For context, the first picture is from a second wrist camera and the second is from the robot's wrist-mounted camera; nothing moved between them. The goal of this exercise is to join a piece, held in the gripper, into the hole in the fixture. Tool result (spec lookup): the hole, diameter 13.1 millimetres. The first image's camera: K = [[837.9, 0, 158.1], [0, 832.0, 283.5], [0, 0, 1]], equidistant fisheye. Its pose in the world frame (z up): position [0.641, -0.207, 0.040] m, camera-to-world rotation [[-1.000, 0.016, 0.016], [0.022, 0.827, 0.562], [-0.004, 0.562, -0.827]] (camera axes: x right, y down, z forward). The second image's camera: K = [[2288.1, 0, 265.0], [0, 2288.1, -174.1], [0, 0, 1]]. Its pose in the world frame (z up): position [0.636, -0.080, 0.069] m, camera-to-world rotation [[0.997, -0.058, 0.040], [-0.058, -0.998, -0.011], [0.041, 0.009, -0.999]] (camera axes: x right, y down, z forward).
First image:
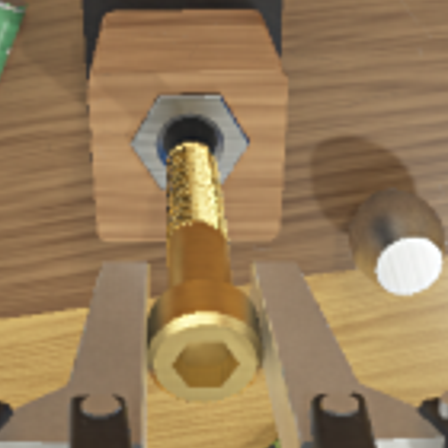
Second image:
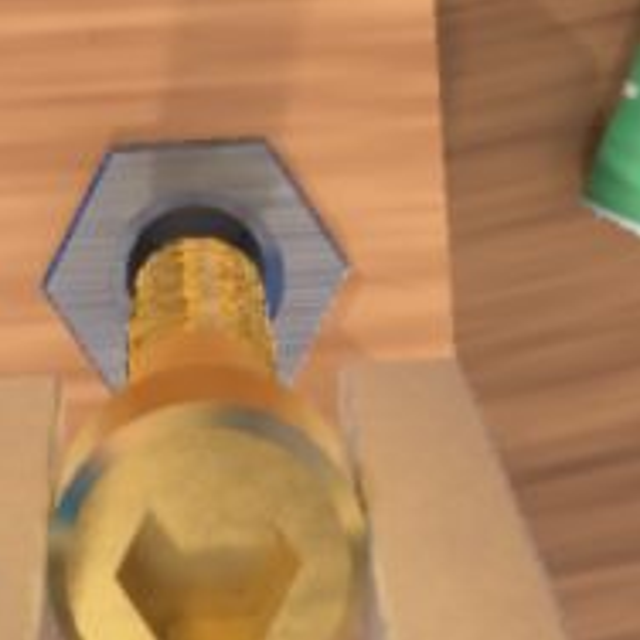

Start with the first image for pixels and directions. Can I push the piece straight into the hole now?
Yes. It's lined up and straight, so guide it straight in.

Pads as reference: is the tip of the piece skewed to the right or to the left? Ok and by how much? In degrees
0°
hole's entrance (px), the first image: (190, 144)
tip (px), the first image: (191, 165)
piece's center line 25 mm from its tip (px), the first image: (195, 219)
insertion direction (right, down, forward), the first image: [0.00, -0.56, 0.83]
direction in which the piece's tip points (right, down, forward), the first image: [0.00, -0.56, 0.83]
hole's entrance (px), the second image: (195, 278)
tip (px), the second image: (197, 302)
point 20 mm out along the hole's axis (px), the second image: (198, 328)
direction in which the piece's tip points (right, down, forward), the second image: [-0.04, -0.01, 1.00]
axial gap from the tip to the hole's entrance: 10.7 mm
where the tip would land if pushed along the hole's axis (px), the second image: (196, 277)
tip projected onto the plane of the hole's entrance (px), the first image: (190, 145)
